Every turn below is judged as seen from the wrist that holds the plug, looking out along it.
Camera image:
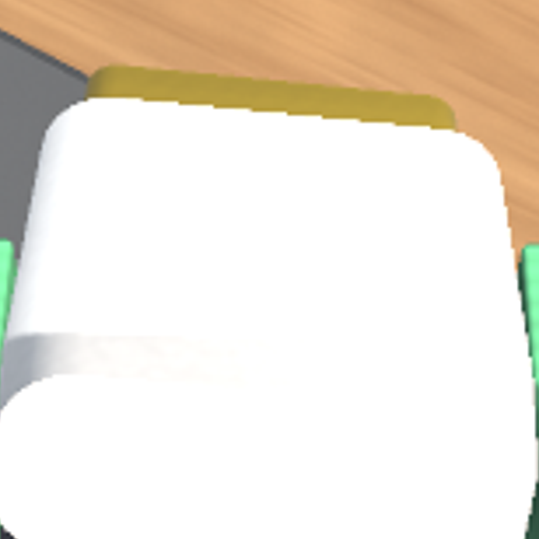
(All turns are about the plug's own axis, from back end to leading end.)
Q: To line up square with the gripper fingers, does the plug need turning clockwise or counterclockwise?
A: Counterclockwise

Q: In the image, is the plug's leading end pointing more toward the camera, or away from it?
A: Away

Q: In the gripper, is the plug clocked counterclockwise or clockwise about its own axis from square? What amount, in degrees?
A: Clockwise, 6°
